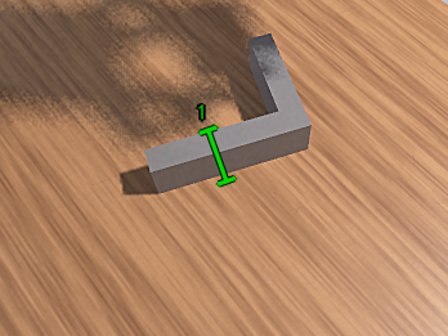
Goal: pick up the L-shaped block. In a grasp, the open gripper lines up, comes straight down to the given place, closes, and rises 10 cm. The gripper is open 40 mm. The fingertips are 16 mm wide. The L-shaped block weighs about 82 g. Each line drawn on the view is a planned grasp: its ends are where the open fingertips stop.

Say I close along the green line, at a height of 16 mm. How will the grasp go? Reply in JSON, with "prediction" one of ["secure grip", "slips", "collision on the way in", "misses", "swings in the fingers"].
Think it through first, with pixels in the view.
Open fingertips: [208, 130] and [226, 181]
Way in: clear.
The fingers overlap it by 17 mm from their tips.
Width at the pads: 16 mm
Once gripped, the pads press on it head-on.
Weight: about 82 g
Center of mass: [247, 123], 30 mm horizontally from the middle of where it's gripped
The pads can hold that.
Answer: {"prediction": "secure grip"}
